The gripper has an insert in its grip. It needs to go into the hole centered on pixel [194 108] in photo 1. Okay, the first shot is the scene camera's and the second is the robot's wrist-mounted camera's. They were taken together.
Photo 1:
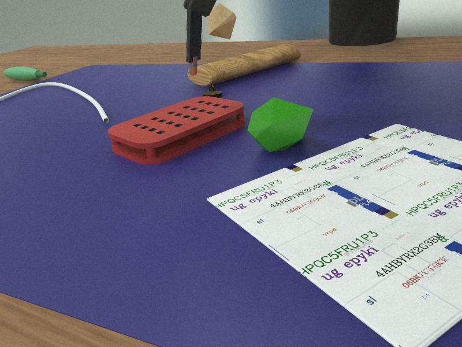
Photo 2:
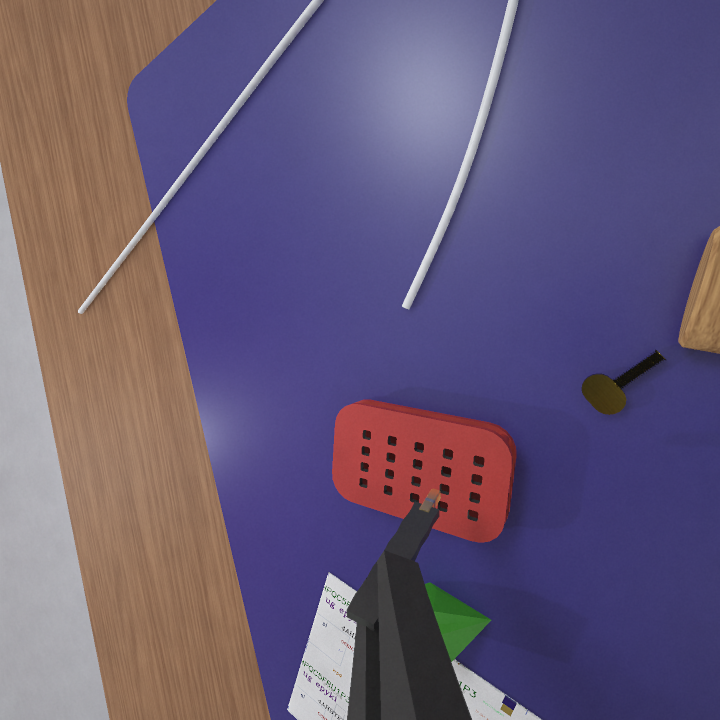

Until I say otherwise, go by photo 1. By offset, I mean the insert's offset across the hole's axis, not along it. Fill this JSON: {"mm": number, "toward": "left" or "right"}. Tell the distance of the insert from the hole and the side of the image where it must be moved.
{"mm": 2, "toward": "left"}

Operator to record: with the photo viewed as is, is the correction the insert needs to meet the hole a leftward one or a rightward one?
Leftward

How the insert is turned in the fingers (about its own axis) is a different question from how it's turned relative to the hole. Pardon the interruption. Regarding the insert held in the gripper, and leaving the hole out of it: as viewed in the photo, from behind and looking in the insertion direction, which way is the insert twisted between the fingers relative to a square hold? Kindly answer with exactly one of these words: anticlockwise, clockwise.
anticlockwise

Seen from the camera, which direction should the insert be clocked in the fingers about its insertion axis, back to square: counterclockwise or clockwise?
clockwise

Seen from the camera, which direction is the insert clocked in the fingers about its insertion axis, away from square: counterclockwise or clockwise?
counterclockwise

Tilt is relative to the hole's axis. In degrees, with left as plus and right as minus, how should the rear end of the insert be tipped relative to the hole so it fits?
+9°

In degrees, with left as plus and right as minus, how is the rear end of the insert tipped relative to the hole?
-9°

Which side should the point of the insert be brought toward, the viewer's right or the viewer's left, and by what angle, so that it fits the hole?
The viewer's right, 9°

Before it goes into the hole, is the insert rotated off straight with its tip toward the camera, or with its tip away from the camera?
It's rotated with its tip away from the camera.

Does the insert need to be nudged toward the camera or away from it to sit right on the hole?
Toward it

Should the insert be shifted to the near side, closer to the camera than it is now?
Yes

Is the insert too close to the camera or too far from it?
Too far
